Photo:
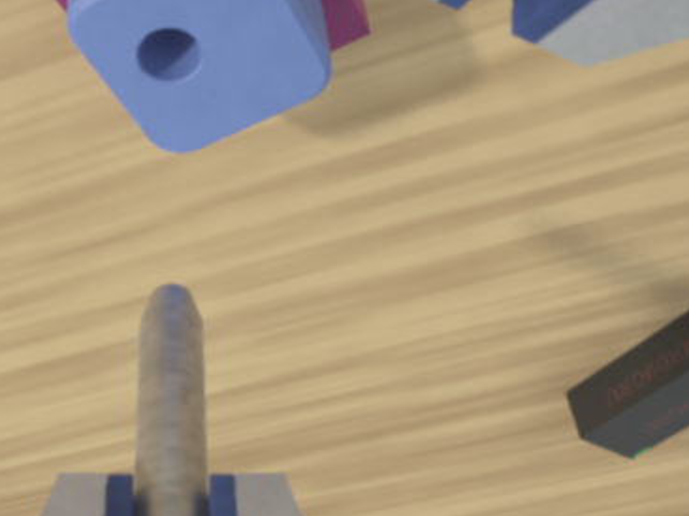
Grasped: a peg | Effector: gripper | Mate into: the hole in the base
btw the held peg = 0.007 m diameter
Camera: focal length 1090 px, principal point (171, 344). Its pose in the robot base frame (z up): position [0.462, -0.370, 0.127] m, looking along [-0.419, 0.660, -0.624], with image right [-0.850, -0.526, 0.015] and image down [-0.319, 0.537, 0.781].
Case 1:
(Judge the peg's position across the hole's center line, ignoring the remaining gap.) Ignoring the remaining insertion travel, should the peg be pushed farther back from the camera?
No.

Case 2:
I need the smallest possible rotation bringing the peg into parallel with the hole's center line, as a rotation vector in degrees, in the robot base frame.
[-3, -3, 0]

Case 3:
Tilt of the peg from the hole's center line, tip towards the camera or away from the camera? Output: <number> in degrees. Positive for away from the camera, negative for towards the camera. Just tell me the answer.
4.4

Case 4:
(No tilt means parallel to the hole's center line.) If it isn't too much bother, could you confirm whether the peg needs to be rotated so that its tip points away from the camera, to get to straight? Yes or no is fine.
No

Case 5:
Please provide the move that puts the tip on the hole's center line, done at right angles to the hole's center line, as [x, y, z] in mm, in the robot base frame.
[6.4, -10.7, 0.0]

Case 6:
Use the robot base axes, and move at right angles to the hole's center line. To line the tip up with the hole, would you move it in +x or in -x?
+x

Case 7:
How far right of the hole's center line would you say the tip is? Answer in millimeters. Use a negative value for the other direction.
-0.4

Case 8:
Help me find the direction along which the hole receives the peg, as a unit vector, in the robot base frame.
[0.00, 0.00, -1.00]
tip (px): (171, 299)
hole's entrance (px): (169, 56)
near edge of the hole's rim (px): (168, 29)
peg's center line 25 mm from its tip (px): (171, 482)
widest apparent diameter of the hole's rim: 64 px
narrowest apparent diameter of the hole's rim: 53 px
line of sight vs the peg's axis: 44.6°
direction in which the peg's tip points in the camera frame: [0.00, -0.73, 0.68]
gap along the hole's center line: 27.0 mm
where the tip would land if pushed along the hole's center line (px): (168, 138)
